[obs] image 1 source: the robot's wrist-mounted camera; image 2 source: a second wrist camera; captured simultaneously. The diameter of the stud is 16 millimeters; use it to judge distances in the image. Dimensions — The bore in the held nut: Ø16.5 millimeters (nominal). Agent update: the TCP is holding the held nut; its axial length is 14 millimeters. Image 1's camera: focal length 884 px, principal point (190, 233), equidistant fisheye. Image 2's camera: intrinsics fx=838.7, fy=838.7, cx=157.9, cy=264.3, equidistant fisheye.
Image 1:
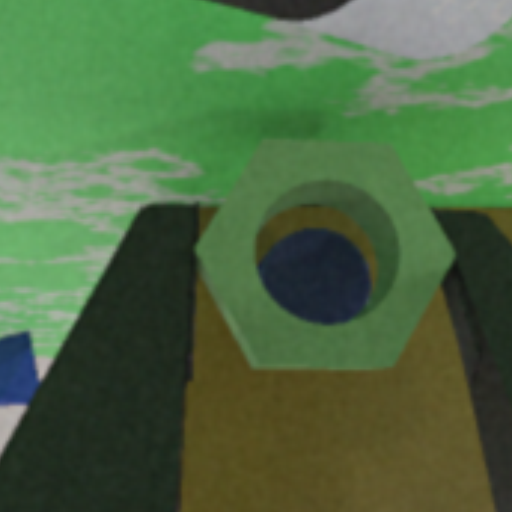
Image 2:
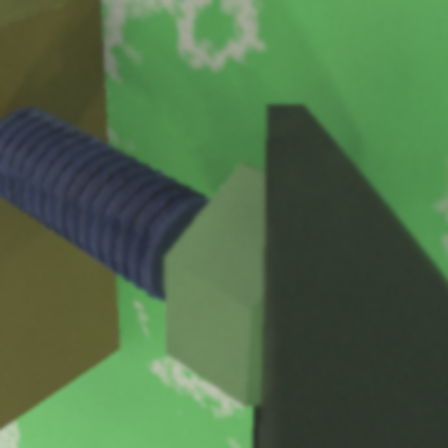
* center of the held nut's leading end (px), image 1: (312, 267)
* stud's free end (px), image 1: (317, 283)
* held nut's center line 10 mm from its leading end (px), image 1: (323, 256)
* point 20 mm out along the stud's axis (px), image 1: (347, 259)
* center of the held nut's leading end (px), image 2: (235, 262)
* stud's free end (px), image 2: (189, 252)
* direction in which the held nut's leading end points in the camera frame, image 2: [-0.69, -0.42, 0.59]
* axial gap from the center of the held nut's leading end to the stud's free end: 7.3 mm
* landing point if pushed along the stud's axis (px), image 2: (194, 238)
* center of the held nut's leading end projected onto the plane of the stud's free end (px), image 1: (303, 276)
